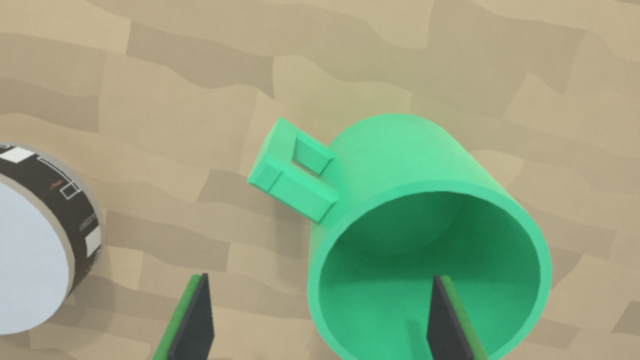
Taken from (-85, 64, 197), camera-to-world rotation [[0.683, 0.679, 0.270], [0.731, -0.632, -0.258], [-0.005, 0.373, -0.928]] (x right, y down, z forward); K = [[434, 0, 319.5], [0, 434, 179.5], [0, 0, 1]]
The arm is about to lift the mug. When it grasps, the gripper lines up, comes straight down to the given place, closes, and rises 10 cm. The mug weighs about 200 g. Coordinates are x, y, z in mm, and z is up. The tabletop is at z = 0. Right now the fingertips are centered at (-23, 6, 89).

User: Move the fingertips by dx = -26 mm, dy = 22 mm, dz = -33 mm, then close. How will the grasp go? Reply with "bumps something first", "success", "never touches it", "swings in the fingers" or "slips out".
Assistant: bumps something first
